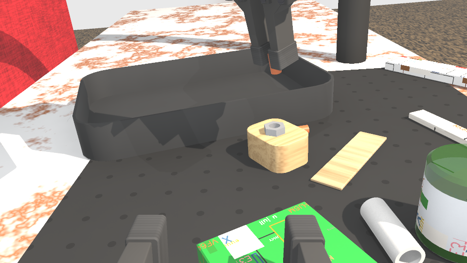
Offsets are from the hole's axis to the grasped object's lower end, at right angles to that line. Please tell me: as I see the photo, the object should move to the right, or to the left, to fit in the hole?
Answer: To the left

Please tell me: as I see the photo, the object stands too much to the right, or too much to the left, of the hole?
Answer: Too much to the right

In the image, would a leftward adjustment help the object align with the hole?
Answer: Yes
